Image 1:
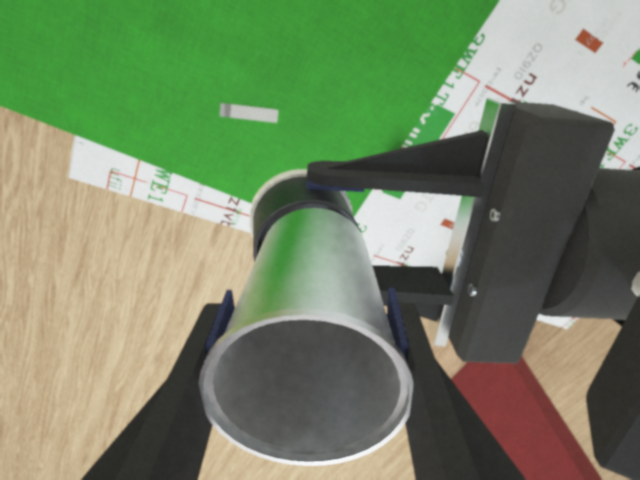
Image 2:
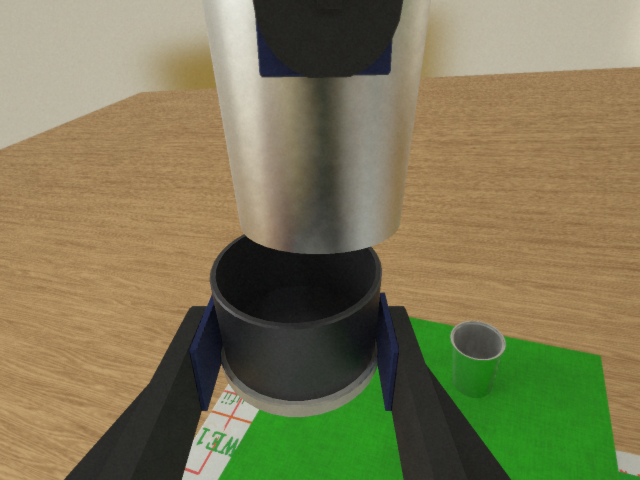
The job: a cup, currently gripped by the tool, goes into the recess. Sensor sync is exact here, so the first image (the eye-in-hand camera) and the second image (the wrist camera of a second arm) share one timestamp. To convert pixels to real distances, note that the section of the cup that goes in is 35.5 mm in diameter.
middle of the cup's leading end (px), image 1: [314, 256]
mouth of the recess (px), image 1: [309, 251]
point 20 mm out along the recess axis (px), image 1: [316, 282]
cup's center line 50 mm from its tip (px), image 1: [307, 368]
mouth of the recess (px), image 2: [296, 264]
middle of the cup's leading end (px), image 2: [320, 218]
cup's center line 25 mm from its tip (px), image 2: [318, 101]
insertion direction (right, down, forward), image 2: [0.01, 0.83, 0.56]
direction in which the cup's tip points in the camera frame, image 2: [0.01, 0.91, 0.42]
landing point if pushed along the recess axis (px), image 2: [320, 264]
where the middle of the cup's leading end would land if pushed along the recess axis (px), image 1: [309, 237]
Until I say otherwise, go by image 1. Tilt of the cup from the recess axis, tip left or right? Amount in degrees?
right, 9 degrees
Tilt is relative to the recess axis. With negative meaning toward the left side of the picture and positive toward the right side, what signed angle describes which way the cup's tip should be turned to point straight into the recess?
-9°
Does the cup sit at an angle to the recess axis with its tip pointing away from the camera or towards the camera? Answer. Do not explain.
away
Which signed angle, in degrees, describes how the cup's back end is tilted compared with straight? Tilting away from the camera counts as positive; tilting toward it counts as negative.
-2°
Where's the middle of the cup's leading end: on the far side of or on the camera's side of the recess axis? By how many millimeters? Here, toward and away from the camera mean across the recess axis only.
camera's side, 5.7 mm
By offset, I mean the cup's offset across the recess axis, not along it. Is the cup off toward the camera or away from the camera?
toward the camera
